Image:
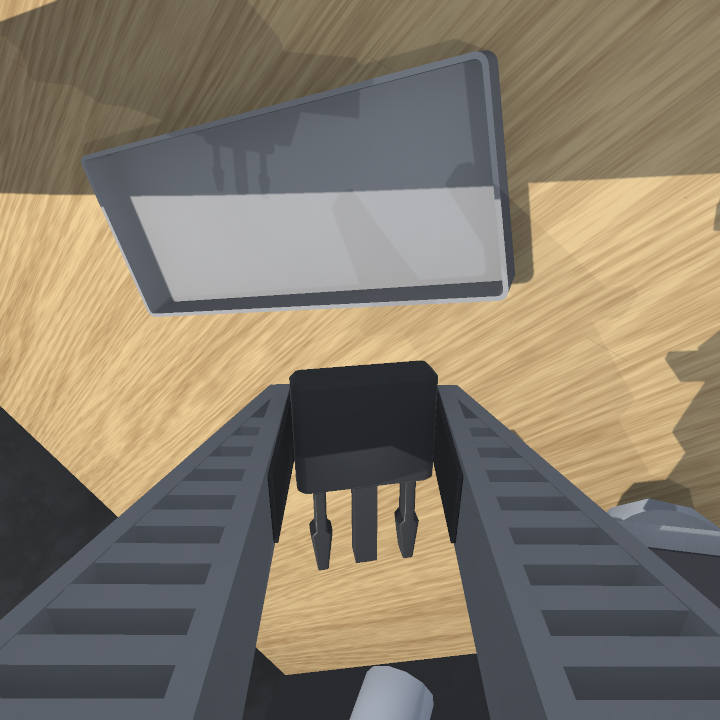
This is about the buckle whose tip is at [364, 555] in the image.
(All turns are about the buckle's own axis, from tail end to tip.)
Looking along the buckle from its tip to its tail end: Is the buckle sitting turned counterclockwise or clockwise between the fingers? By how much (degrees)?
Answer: clockwise, 10 degrees
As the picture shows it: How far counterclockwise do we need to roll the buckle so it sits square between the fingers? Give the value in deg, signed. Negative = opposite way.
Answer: -10
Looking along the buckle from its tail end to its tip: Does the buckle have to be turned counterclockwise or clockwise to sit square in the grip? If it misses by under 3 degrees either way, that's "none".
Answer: clockwise
